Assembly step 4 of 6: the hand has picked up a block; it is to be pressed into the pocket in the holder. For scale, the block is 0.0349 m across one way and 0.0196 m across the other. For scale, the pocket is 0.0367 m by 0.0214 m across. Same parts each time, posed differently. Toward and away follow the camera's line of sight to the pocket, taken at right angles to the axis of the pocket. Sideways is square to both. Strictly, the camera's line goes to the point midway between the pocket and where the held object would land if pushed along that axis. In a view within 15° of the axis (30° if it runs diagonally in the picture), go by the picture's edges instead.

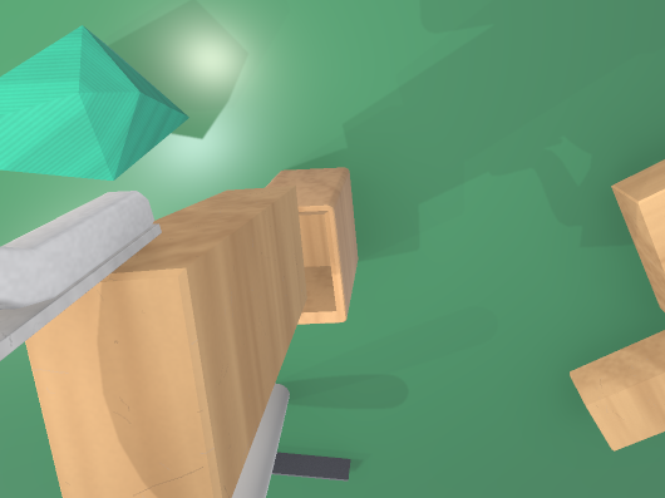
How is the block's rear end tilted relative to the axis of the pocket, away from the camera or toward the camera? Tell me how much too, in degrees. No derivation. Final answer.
Toward, 12°
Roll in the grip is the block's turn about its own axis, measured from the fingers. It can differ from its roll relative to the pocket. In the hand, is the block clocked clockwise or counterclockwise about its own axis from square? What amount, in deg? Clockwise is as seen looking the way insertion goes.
0°
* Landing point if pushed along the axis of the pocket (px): (274, 236)

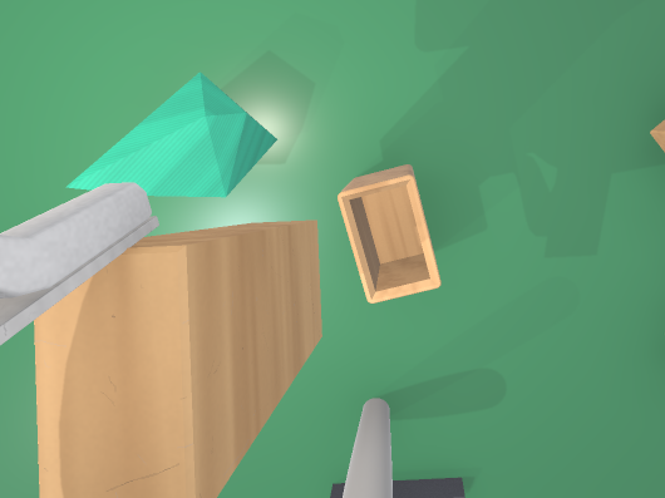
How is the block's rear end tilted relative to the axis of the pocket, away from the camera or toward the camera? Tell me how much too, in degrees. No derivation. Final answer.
Toward, 10°
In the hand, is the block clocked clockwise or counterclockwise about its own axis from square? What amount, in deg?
0°
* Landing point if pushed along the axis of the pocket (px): (308, 252)

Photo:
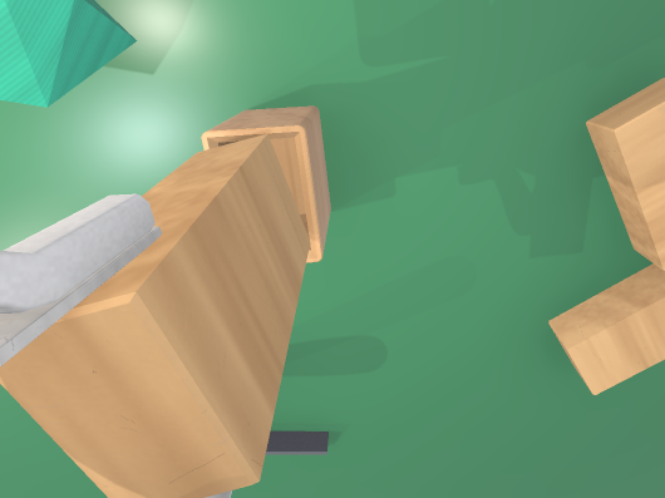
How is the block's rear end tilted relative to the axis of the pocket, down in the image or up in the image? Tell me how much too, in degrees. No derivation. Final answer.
Down, 3°
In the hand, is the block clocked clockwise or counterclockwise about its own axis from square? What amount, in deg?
Counterclockwise, 11°
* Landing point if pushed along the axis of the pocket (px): (260, 195)

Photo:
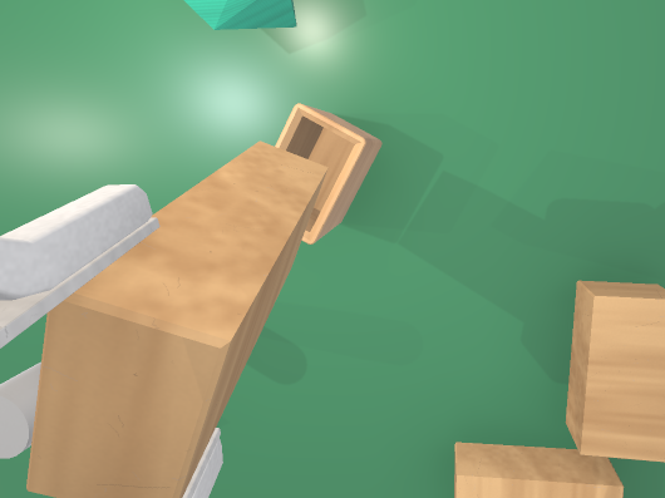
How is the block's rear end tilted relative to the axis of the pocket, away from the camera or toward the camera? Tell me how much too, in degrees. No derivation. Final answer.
Toward, 2°
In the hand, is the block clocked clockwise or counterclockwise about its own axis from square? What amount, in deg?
Clockwise, 25°
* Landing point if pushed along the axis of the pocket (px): (308, 195)

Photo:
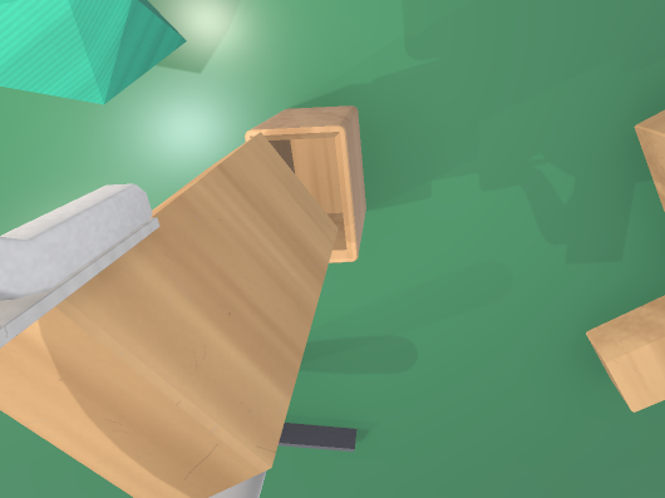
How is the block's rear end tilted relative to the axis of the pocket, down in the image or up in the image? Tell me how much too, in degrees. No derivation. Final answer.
Down, 2°
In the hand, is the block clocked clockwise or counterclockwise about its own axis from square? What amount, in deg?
Counterclockwise, 30°
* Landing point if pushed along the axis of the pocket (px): (278, 194)

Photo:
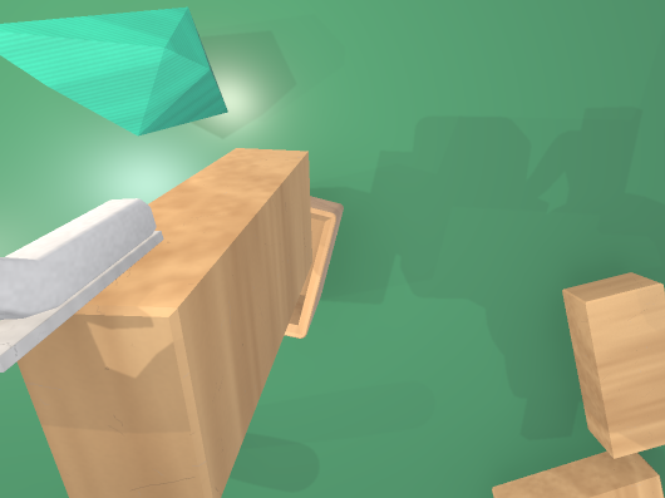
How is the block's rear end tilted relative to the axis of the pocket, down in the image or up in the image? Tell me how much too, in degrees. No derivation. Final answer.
Down, 18°
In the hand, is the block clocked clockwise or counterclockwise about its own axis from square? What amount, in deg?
Clockwise, 6°
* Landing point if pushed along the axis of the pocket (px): (287, 203)

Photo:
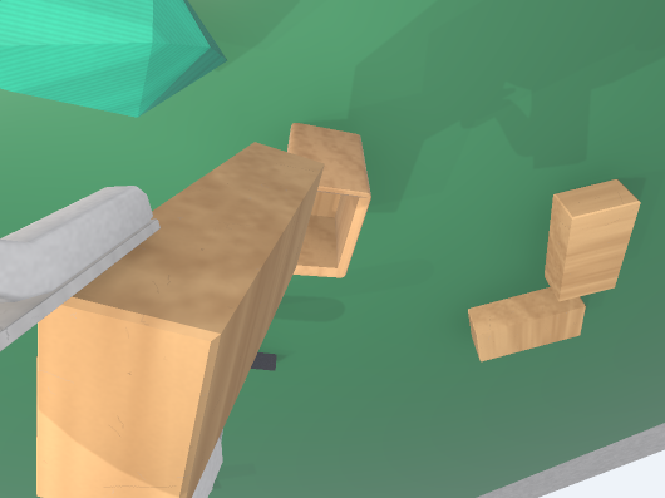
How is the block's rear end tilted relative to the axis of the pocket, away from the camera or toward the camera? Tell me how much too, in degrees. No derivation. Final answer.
Toward, 16°
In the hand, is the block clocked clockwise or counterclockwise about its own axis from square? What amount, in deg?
Clockwise, 21°
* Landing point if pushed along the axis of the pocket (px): (280, 181)

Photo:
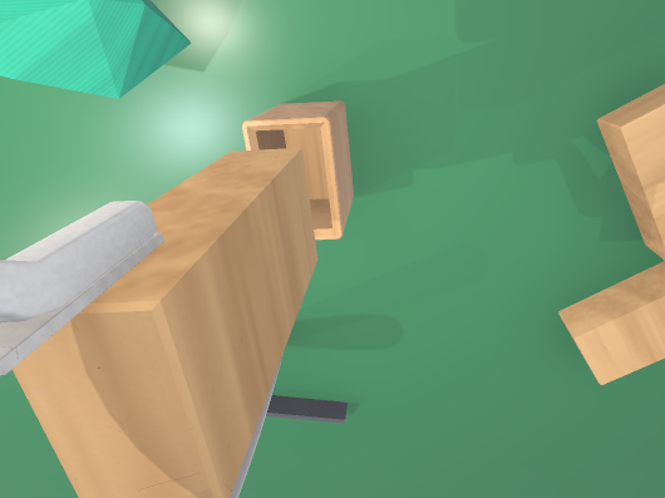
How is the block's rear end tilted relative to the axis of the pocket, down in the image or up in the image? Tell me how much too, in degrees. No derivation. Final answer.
0°
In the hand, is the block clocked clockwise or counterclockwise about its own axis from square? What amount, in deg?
0°
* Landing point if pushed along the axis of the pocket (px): (294, 183)
